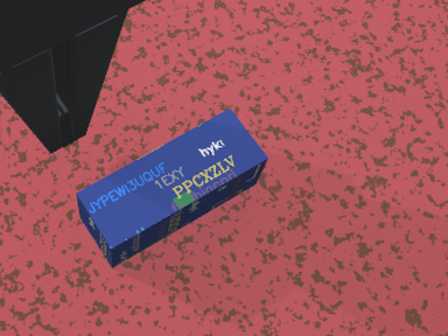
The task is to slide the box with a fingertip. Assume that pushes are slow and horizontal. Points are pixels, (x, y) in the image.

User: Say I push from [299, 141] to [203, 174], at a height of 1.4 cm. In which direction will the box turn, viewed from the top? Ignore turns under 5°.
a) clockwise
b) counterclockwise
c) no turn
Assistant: c
